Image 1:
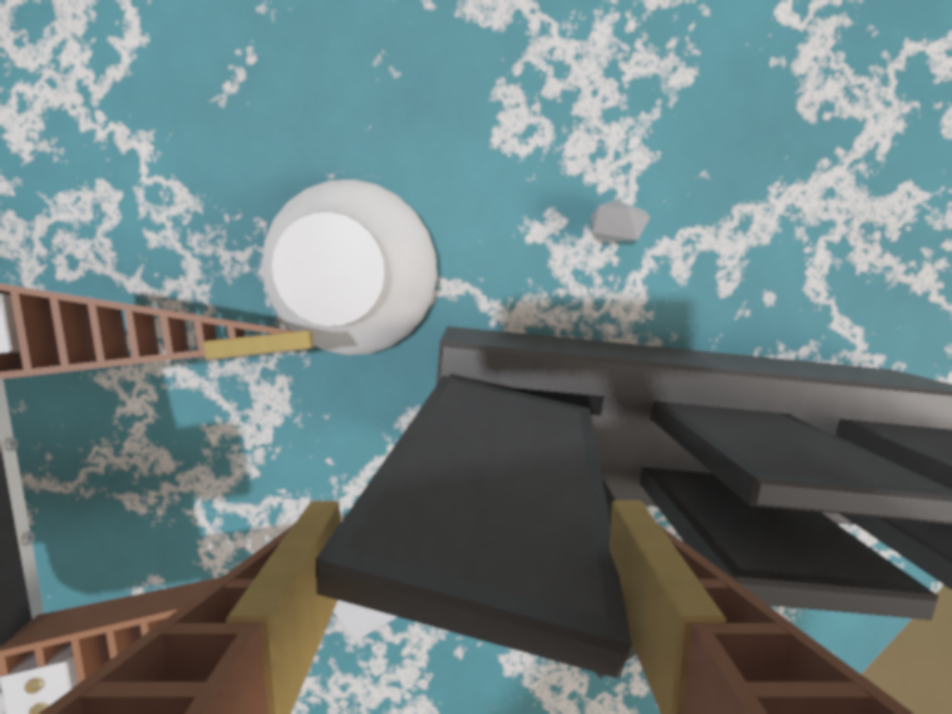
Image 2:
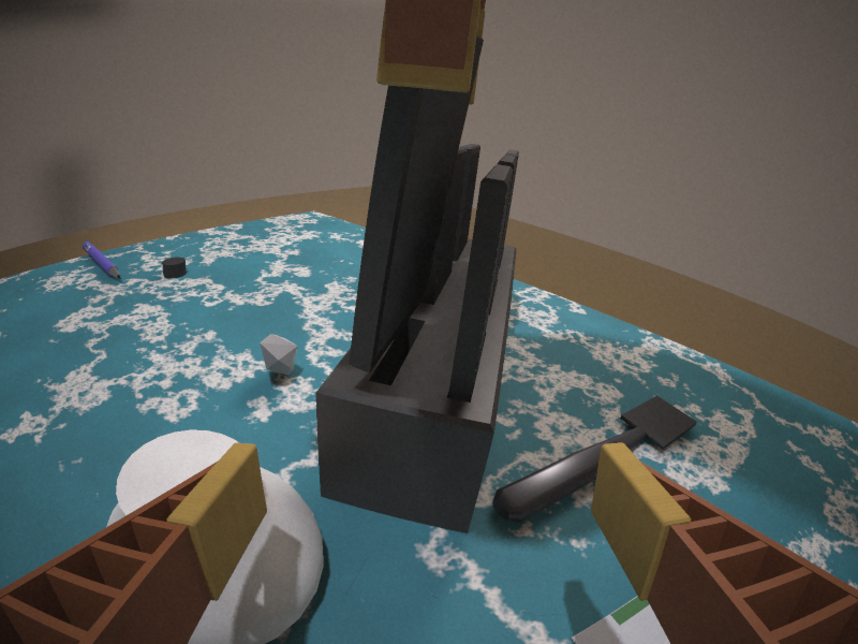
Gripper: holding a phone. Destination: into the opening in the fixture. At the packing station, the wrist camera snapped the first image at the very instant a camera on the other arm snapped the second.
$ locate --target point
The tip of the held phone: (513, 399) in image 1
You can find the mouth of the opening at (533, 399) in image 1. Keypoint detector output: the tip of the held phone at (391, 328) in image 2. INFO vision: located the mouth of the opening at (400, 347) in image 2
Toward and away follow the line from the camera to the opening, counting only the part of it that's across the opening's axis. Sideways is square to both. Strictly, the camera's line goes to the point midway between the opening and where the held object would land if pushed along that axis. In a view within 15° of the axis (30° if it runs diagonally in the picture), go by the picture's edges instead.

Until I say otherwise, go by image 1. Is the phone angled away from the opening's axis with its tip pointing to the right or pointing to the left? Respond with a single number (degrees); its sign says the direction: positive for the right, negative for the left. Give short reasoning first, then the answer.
Tip at (513, 399)
50 mm back along its center line: (497, 471)
If it were straight, that would be at (528, 453)
The difference has a component of 35.5 px to the left
At about 4.01 px/mm, that's 35.5 / 4.01 = 8.9 mm
Its rear end leans asin(8.9 / 50) = 10° that way, so its tip points to the right
=> 10
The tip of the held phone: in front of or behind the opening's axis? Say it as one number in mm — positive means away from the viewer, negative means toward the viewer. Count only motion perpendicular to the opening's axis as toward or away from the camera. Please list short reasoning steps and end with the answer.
Image 1: tip at (513, 399), opening at (533, 399)
Image 2: tip at (391, 328), opening at (400, 347)
Let g be the gap along the axis, d the offset away from image 1's camera, and s the offset to the right in image 1
s ≈ -6.8 mm
In image 1 it looks -2.5 mm out along the axis: 0.28 g + 0.96 d + 0.06 s = -2.5
In image 2 it looks 6.0 mm out along the axis: 0.87 g + 0.11 d + 0.47 s = 6.0
Solving: g = 11.3 mm, d = -5.5 mm
=> -5.5
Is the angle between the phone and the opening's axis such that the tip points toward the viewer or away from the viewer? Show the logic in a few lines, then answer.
Tip at (513, 399)
50 mm back along its center line: (497, 471)
If it were straight, that would be at (528, 453)
The difference has a component of 8.0 px away from the viewer
At about 3.81 px/mm, that's 8.0 / 3.81 = 2.1 mm
Its rear end leans asin(2.1 / 50) = 2° that way, so its tip points toward the viewer
=> toward
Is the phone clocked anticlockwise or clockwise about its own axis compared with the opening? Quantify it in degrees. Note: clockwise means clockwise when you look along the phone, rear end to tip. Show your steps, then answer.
Across its tip, its midline runs from (445, 384) to (583, 416)
Matched to the opening, that would run from (444, 390) to (585, 409)
So it's rolled about 6° clockwise
=> 6° clockwise
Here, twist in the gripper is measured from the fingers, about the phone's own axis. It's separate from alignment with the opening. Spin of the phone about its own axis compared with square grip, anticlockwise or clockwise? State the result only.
clockwise
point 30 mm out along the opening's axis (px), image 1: (544, 424)
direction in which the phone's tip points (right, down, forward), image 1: [0.15, -0.27, 0.95]
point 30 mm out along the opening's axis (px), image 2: (407, 271)
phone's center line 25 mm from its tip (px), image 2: (402, 265)
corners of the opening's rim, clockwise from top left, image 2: (407, 317), (425, 320), (391, 385), (368, 380)
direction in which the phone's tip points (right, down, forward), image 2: [-0.19, 0.80, 0.57]
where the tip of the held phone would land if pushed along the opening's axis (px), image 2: (389, 356)
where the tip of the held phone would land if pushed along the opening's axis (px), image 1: (511, 391)
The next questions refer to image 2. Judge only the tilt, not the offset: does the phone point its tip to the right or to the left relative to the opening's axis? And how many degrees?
5° left
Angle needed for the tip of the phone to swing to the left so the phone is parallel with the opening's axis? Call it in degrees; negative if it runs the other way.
-5
